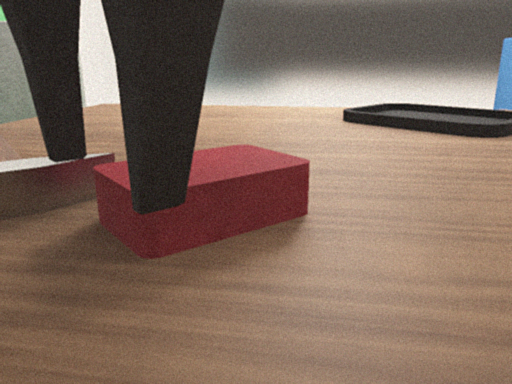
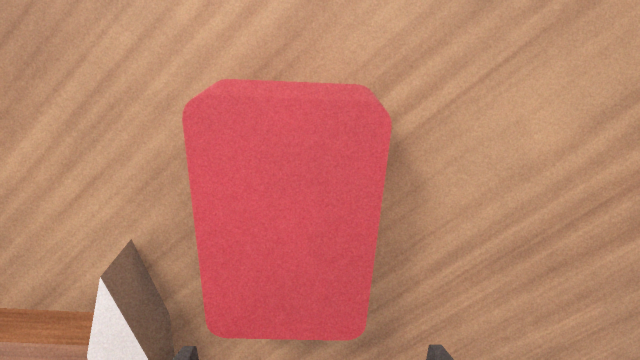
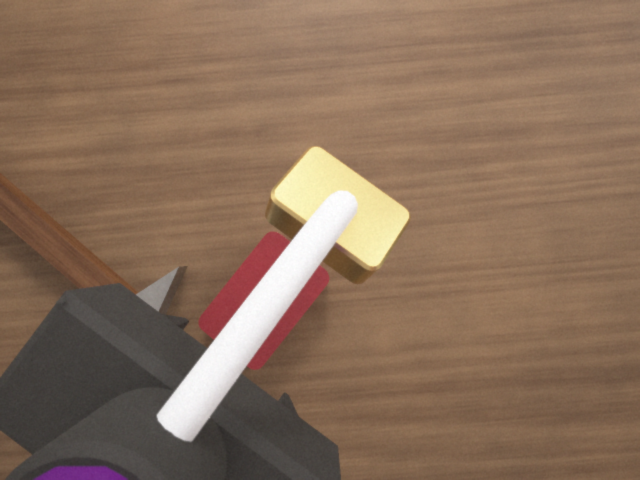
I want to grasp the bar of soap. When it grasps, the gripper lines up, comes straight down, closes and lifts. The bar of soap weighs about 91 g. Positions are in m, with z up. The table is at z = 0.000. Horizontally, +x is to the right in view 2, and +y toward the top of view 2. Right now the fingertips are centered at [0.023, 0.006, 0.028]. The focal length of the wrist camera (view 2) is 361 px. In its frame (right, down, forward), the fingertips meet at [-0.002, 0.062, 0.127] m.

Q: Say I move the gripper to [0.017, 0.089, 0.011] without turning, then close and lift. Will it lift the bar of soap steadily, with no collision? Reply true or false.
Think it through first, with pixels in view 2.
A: Open fingertips: [153, 109] and [424, 111]
Their height above the table: 0.011 m
Way in: clear.
The fingers overlap it by 0.014 m from their tips.
Width at the pads: 0.054 m
Once gripped, the pads press on it head-on.
Weight: about 91 g
Center of mass: [289, 217], 0.038 m horizontally from the middle of where it's gripped
The pads can hold that.
Answer: true
